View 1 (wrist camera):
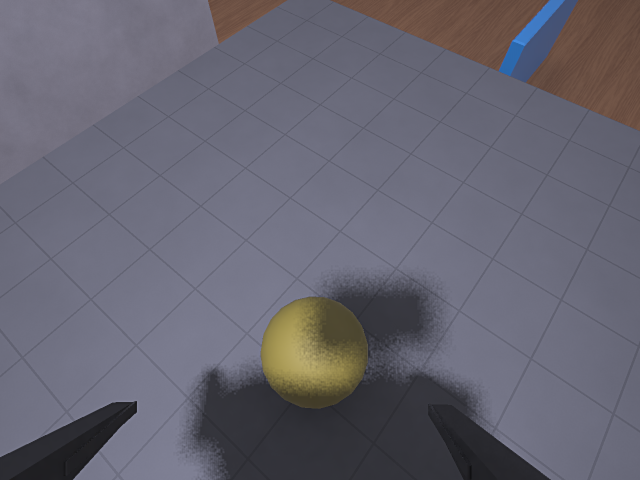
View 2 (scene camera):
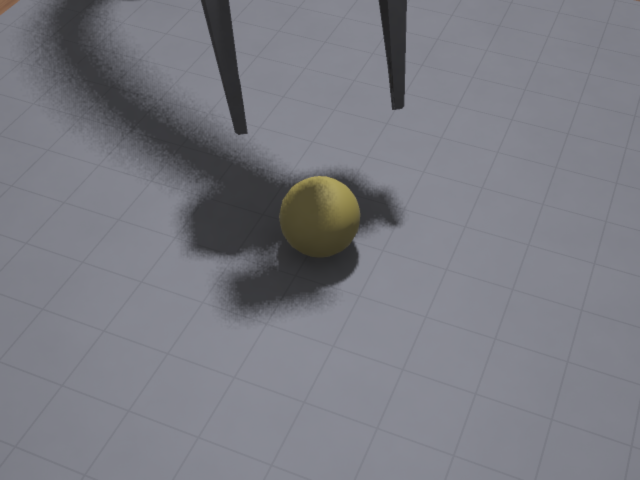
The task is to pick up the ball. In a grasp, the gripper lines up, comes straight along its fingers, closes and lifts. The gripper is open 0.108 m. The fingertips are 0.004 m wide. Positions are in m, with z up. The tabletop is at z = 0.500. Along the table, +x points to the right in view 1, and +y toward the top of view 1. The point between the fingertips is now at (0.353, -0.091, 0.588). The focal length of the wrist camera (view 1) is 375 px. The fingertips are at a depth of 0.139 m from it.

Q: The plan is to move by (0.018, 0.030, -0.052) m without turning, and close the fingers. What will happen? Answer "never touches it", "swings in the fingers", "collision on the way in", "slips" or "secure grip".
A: secure grip
